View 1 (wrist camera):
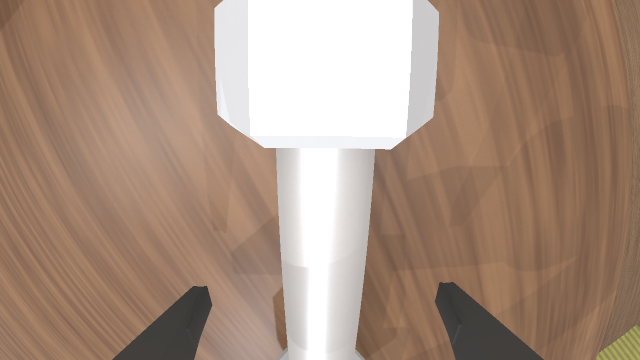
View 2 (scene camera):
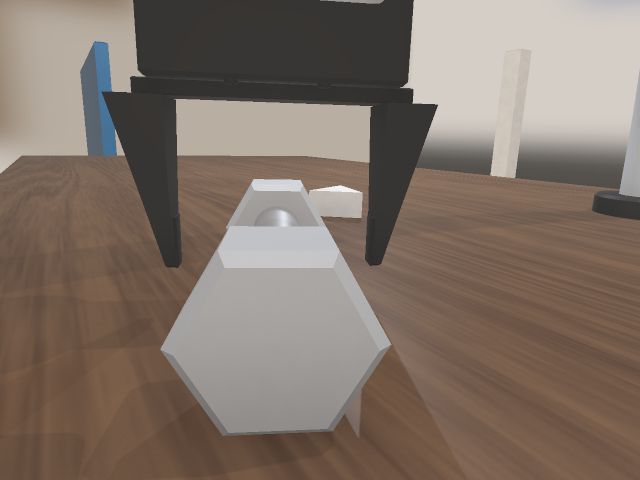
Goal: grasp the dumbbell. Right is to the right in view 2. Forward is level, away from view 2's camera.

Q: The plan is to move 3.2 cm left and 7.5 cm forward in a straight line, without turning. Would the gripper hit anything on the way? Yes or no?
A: Yes
